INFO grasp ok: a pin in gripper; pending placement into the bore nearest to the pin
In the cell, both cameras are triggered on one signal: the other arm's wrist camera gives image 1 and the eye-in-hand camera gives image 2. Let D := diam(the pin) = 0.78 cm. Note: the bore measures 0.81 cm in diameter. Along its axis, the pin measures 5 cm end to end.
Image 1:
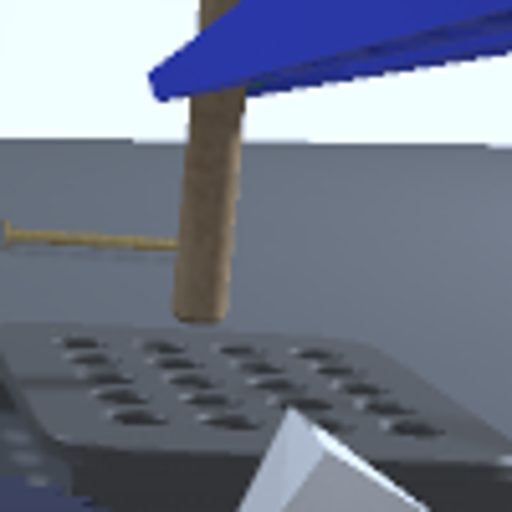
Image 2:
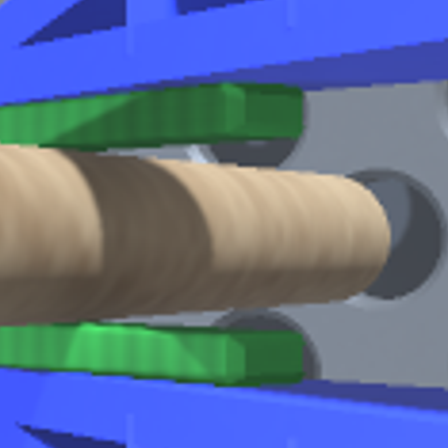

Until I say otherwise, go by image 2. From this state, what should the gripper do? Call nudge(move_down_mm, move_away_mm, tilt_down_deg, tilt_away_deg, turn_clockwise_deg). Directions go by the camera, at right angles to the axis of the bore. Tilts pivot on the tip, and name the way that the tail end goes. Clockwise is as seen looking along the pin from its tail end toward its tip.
nudge(0.0, 0.0, 0, 0, 0)

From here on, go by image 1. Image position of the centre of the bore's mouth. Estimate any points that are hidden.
[192, 380]

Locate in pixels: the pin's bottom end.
[197, 322]

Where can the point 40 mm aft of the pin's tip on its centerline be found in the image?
[223, 40]

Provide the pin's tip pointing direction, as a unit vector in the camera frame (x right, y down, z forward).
[-0.09, 1.00, 0.04]

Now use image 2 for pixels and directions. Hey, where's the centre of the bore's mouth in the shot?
[377, 239]

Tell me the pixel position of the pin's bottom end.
[332, 238]

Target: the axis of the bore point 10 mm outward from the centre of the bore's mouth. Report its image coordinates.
[323, 238]

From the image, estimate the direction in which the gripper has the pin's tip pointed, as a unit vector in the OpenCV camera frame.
[0.56, 0.00, 0.83]

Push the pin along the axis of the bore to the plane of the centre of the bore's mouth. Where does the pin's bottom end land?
[376, 239]

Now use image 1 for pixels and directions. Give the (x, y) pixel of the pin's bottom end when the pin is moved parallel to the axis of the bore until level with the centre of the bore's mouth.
[192, 380]
